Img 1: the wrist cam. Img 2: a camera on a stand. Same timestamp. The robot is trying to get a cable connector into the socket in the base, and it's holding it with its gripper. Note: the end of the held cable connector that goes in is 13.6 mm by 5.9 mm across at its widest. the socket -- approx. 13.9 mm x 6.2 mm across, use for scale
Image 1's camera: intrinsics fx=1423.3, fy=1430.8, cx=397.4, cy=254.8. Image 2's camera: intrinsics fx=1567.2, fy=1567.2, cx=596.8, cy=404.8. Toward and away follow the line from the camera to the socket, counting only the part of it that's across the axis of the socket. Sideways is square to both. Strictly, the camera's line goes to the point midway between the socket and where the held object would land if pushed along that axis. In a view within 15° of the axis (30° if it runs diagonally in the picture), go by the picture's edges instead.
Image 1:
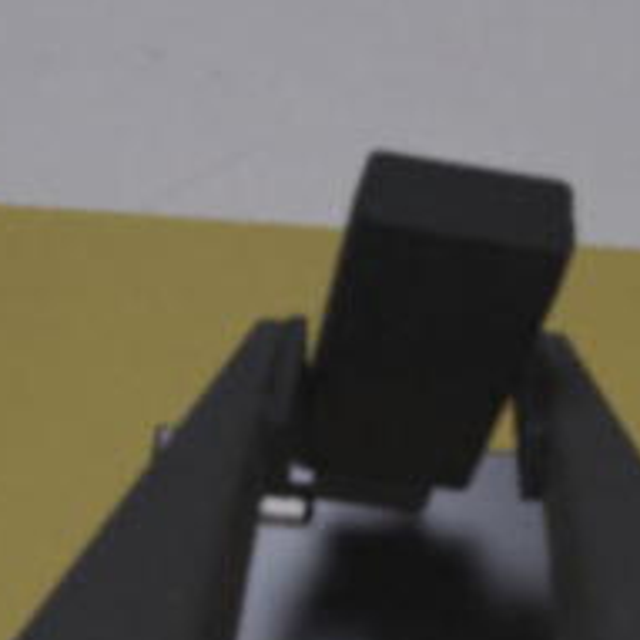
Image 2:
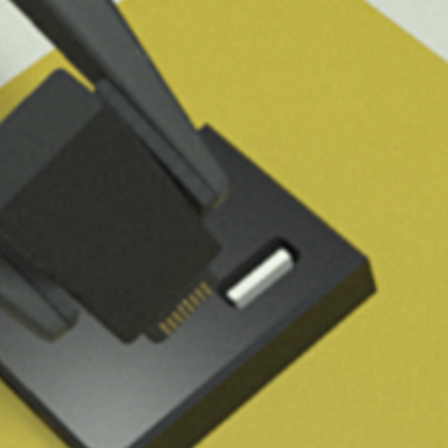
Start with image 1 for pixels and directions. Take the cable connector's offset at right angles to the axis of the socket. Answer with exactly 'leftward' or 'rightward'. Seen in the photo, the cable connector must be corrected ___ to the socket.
leftward
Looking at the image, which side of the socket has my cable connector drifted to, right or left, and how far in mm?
Right, 13.1 mm
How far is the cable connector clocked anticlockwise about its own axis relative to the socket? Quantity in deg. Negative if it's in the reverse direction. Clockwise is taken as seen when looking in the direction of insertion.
+2
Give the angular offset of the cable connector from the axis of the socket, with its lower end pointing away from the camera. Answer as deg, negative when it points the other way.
-1
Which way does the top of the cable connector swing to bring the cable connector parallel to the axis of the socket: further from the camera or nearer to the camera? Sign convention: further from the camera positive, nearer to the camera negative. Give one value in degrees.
-1
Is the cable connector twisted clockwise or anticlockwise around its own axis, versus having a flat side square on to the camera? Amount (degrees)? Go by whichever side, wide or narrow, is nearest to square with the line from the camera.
14° anticlockwise
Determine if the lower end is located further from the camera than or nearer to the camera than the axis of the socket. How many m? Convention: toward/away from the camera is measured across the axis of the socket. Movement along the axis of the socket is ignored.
0.0025 m nearer
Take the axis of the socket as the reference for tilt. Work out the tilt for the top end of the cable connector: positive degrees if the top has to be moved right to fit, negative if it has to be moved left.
-10°
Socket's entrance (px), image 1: [256, 501]
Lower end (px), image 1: [369, 486]
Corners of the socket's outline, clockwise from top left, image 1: [202, 473], [318, 482], [312, 530], [194, 520]
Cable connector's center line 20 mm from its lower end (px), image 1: [404, 388]
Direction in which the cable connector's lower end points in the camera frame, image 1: [-0.19, 0.62, 0.76]
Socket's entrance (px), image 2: [257, 272]
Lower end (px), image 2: [178, 303]
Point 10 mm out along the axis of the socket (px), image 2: [243, 234]
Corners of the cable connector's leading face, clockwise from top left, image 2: [196, 258], [223, 281], [159, 348], [132, 325]
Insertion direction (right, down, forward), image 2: [0.02, 0.47, 0.88]
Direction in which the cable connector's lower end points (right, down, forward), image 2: [0.11, 0.32, 0.94]
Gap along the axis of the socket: 0.0064 m
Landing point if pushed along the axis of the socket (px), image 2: [189, 326]
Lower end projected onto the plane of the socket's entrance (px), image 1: [369, 512]
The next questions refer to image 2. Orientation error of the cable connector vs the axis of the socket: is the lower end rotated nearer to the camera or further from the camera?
Further
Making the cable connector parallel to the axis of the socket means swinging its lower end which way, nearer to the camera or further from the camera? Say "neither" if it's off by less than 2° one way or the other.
Nearer
